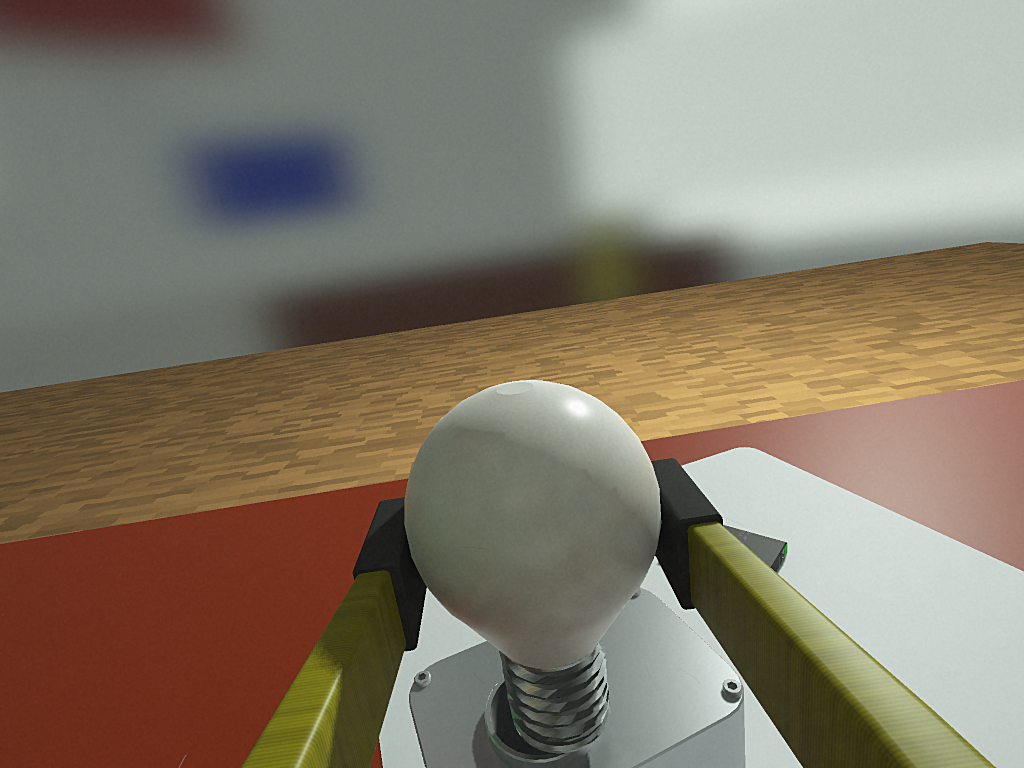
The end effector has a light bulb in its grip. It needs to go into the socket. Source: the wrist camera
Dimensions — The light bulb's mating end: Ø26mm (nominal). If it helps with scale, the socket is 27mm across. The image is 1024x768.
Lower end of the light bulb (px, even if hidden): (560, 708)
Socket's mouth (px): (540, 706)
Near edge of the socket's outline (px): (546, 754)
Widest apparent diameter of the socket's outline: 102 px
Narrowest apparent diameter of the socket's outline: 89 px
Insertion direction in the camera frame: [0.14, 0.95, 0.29]
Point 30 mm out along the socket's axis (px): (525, 612)
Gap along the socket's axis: 2.8 mm
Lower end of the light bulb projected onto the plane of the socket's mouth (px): (561, 717)
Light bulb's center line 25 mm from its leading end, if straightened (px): (549, 629)

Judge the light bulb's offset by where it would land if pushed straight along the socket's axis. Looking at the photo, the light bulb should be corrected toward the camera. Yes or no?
No
